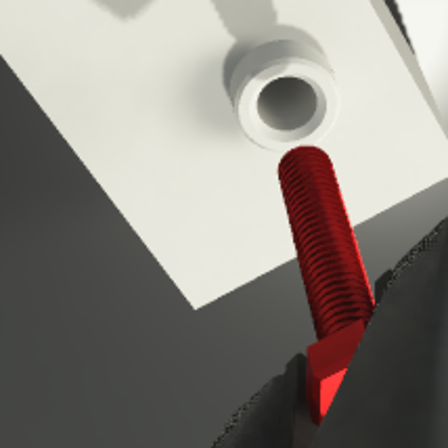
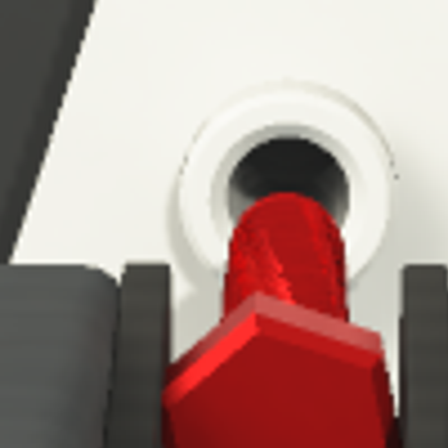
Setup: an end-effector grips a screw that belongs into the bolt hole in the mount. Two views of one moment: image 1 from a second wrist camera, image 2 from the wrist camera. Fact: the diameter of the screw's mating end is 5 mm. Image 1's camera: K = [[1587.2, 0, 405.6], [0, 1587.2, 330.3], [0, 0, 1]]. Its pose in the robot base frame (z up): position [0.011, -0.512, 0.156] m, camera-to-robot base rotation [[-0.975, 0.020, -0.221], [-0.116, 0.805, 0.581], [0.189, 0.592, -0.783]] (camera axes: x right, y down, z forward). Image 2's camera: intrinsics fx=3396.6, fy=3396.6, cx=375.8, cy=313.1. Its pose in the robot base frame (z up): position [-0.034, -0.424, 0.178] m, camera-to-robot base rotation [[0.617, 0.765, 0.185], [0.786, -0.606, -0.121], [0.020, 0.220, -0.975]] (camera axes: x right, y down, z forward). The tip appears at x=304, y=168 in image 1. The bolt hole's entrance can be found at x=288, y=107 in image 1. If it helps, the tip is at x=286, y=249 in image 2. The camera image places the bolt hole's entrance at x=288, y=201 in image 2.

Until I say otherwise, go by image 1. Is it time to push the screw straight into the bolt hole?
Yes. It's lined up and straight, so push it straight in.
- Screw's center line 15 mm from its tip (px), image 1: x=330, y=264
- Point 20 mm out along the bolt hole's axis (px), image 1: x=319, y=224
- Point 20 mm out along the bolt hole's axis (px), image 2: x=285, y=295
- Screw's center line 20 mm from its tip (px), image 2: x=283, y=359
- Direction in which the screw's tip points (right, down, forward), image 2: [-0.02, -0.22, 0.98]
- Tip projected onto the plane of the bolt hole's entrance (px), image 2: x=288, y=200
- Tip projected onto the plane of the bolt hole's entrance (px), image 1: x=288, y=107
